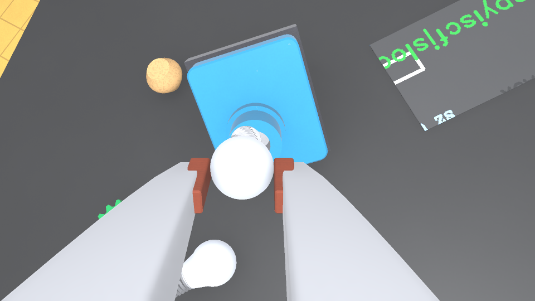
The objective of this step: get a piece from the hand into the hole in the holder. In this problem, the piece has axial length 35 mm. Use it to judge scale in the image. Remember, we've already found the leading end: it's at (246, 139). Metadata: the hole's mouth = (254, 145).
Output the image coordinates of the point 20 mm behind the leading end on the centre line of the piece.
(243, 161)
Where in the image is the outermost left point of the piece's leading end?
(231, 138)
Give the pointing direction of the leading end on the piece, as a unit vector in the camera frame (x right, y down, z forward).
[0.00, -0.38, 0.92]
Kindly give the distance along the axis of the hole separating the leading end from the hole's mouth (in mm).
9.3
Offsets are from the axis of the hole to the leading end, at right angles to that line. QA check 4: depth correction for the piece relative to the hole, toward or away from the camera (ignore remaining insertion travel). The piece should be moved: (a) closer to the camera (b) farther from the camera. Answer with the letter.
b
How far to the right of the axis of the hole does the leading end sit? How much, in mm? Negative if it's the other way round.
-3.6
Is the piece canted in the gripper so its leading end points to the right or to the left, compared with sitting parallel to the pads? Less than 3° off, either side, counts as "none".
none
